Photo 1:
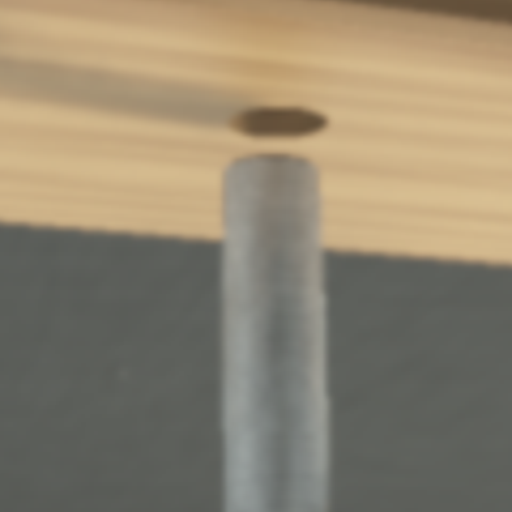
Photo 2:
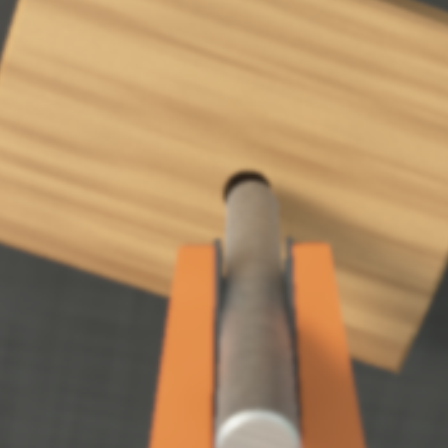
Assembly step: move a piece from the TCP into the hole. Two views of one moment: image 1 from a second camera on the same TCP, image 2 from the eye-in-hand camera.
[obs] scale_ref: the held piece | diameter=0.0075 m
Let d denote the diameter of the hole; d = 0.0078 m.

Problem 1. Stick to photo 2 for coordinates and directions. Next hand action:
Move the piece 0.6 mm left and 0.5 mm closer to the camera. Then guide it straight in.
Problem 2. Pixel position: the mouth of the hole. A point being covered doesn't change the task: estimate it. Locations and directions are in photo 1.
[278, 123]
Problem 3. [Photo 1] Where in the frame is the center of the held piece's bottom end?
[271, 167]
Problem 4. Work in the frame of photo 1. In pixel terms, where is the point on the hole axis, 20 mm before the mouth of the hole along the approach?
[282, 379]
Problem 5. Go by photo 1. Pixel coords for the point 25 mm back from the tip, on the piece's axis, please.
[276, 494]
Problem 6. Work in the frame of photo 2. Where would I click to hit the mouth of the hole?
[248, 194]
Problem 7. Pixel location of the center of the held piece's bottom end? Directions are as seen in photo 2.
[252, 204]
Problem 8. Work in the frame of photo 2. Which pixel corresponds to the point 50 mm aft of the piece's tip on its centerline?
[255, 358]
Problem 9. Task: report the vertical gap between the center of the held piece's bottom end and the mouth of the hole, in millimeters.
3.7 mm
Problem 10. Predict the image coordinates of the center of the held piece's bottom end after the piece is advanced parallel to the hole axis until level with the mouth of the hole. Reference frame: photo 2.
[251, 197]
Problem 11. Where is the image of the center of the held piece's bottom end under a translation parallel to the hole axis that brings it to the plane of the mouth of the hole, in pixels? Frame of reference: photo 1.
[270, 121]
